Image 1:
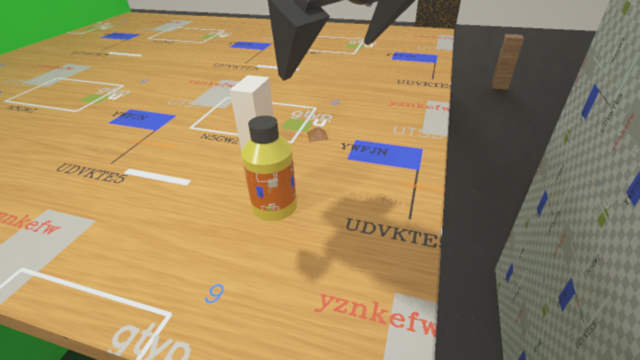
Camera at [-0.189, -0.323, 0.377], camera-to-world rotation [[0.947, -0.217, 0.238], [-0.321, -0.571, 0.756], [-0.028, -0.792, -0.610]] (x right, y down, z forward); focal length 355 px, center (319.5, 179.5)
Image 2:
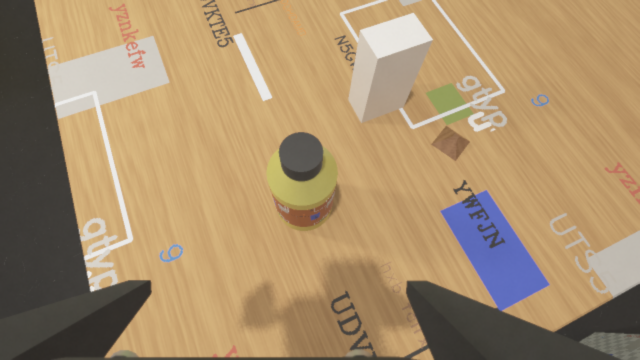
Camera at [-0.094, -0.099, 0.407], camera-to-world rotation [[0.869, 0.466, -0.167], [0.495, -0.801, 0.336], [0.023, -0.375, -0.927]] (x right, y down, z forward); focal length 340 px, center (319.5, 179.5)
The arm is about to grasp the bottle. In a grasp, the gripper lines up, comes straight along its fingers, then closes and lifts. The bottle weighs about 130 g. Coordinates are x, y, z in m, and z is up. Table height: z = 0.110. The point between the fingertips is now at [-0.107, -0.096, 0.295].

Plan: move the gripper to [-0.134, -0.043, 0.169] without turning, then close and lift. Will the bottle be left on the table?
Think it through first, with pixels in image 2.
Open fingertips: [247, 215] and [357, 216]
Their height above the table: 0.059 m
Way in: clear.
Between the pads: nothing. They close 0.001 m to the side of it.
Answer: Yes.

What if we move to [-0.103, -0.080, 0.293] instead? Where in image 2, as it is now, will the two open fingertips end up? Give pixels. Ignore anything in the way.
[197, 251] and [436, 252]

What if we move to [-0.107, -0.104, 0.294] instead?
[135, 312] and [393, 312]

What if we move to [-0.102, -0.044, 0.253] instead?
[270, 201] and [437, 202]

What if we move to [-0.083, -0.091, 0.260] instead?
[245, 315] and [443, 315]
